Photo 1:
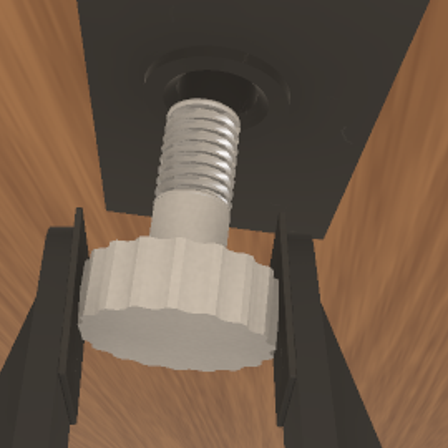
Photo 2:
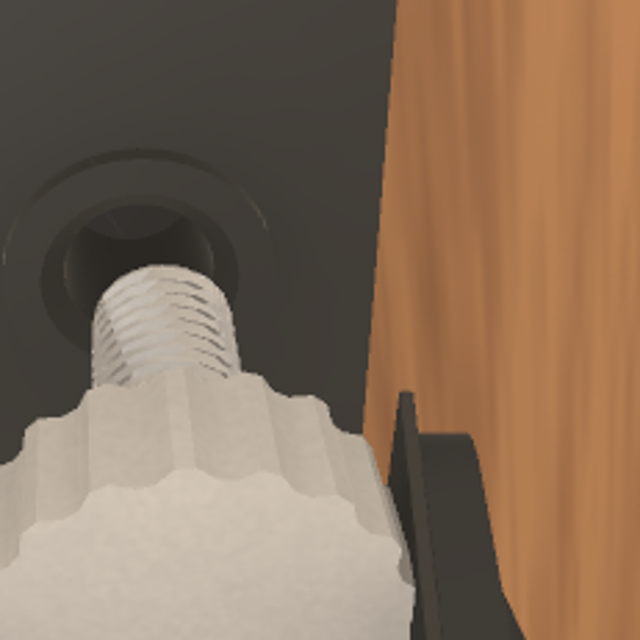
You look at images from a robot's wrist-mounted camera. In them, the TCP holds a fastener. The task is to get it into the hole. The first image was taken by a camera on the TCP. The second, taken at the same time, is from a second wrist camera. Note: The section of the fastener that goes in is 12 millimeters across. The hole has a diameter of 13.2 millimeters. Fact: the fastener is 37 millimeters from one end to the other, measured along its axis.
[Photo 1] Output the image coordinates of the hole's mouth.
(215, 102)
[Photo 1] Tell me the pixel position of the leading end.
(203, 118)
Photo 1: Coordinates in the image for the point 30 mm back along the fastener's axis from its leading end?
(181, 294)
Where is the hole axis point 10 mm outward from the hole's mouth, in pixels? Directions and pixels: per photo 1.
(208, 156)
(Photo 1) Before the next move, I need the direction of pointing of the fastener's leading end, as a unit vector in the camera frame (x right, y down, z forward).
[0.10, -0.93, 0.35]
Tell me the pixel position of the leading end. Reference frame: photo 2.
(161, 321)
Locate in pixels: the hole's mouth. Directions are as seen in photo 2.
(140, 282)
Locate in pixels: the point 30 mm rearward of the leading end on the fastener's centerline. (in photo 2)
(187, 567)
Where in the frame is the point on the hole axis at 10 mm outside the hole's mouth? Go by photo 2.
(147, 347)
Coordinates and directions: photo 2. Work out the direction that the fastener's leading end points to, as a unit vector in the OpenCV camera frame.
[-0.10, -0.53, 0.84]
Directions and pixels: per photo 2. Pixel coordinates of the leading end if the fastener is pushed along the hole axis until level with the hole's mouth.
(158, 295)
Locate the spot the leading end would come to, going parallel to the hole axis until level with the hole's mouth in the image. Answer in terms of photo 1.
(207, 96)
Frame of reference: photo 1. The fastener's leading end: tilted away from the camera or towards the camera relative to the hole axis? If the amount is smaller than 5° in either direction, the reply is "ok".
ok
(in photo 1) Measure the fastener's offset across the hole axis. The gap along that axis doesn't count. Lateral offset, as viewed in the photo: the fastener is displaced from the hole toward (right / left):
Left
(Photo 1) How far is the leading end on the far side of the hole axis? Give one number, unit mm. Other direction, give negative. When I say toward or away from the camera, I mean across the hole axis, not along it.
-1.4
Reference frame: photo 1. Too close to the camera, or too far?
Too close.
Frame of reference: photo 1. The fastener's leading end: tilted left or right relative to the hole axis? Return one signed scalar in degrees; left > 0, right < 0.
1
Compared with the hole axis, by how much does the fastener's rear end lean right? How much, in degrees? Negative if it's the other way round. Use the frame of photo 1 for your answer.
1
